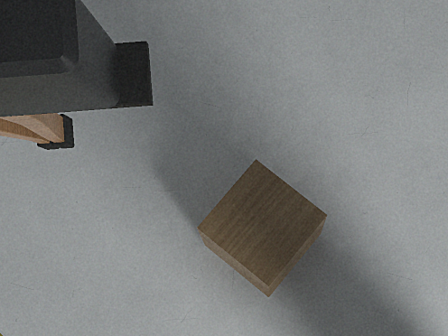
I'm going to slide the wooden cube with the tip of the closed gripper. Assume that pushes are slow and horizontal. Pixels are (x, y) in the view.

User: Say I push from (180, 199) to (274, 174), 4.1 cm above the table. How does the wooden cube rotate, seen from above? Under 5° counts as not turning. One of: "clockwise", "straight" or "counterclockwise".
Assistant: clockwise
